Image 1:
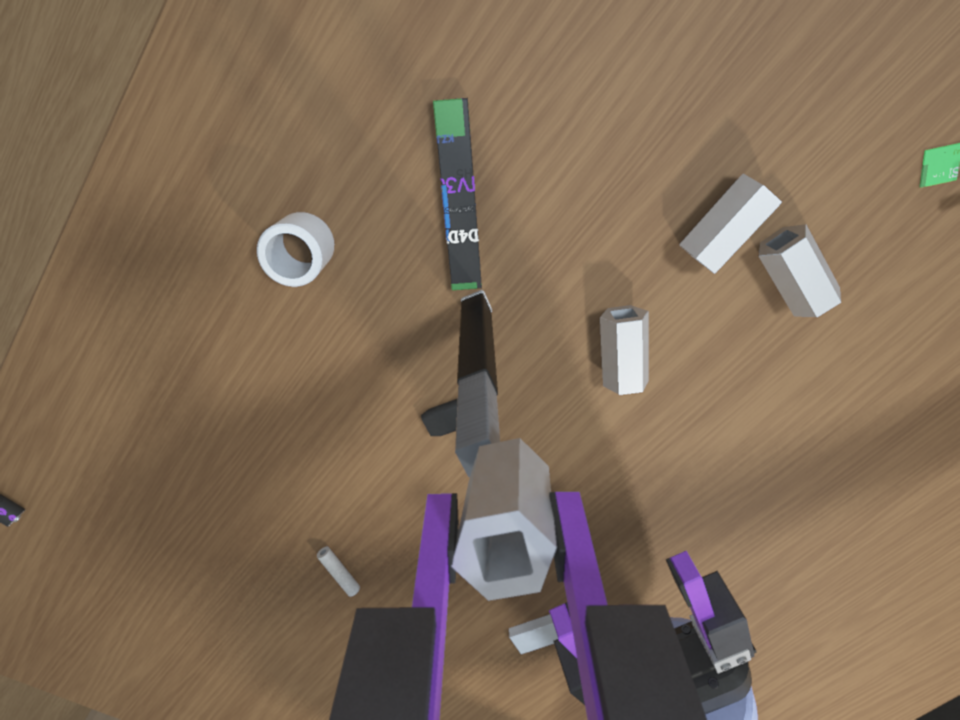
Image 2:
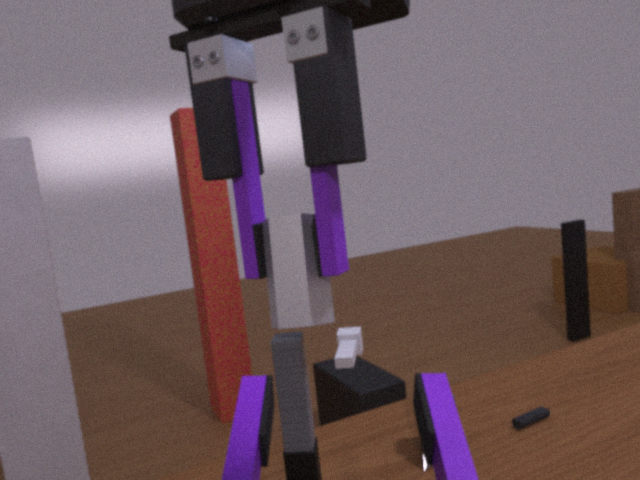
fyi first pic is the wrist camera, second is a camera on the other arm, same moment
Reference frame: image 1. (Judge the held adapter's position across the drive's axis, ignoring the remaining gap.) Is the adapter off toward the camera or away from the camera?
away from the camera
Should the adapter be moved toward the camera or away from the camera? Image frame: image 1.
toward the camera
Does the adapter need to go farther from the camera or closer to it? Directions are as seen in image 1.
Closer to the camera, by 2 mm.
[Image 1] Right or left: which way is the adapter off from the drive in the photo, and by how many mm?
Right, 10 mm
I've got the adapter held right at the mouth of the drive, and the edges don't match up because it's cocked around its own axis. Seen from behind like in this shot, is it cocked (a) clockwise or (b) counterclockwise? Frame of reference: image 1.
a
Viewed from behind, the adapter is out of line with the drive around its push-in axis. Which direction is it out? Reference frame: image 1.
Clockwise
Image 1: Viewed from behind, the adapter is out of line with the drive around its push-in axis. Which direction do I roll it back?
Counterclockwise
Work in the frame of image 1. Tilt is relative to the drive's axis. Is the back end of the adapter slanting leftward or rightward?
It slants leftward.
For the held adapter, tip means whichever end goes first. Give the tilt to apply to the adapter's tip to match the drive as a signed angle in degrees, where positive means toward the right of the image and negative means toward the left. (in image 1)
-4°
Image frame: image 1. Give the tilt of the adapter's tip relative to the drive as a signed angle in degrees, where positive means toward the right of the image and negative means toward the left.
+4°
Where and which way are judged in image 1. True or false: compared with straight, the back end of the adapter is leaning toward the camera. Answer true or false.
true
